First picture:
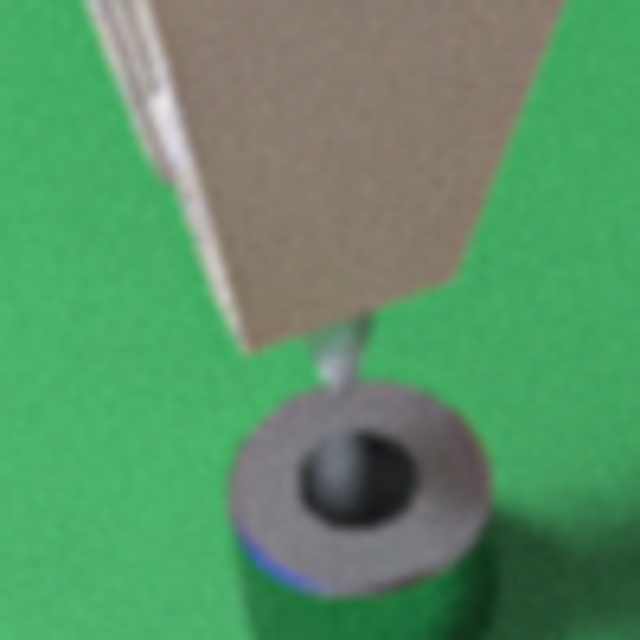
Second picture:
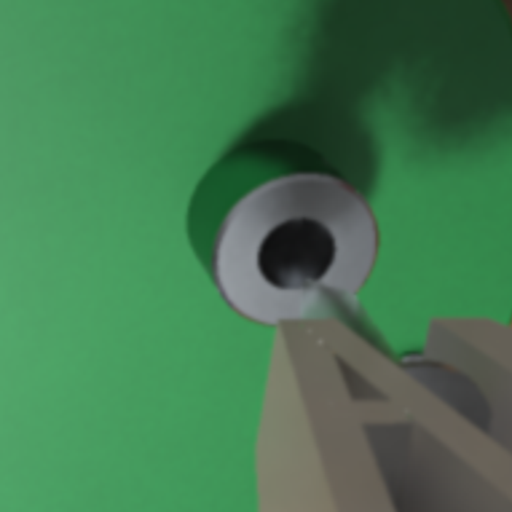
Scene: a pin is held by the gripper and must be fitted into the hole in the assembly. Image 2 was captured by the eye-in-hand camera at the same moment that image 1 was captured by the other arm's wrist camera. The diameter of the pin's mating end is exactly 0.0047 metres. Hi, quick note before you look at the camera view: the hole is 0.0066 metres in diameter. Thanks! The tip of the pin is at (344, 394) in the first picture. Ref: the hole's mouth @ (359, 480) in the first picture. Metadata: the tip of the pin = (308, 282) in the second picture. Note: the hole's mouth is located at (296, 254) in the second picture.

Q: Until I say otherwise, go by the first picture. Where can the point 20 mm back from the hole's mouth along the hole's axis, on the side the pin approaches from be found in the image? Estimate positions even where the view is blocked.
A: (332, 250)

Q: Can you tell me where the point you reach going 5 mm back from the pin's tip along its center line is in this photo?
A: (336, 333)

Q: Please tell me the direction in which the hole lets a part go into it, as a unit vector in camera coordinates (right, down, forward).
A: [-0.02, 0.60, 0.80]

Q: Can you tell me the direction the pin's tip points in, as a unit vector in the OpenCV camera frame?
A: [-0.01, 0.63, 0.78]

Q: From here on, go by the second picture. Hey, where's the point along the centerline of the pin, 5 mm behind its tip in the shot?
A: (323, 306)

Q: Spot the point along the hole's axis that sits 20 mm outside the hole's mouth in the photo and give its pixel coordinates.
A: (372, 349)

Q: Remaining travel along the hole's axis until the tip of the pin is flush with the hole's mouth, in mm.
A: 6.7 mm

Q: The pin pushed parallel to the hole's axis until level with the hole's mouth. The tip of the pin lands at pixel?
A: (285, 253)

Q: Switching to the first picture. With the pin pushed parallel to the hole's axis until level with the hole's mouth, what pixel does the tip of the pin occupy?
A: (353, 467)

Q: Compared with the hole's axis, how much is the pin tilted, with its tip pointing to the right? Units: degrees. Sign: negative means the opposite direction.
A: 1

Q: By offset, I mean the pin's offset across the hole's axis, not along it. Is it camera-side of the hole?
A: No.

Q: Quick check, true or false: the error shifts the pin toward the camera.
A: False

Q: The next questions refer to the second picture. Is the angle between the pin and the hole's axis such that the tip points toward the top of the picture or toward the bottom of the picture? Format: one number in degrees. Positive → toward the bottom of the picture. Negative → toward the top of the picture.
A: 0

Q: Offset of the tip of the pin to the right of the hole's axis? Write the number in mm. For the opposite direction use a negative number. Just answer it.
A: -0.9

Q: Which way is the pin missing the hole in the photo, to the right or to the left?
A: It's missing it to the left.
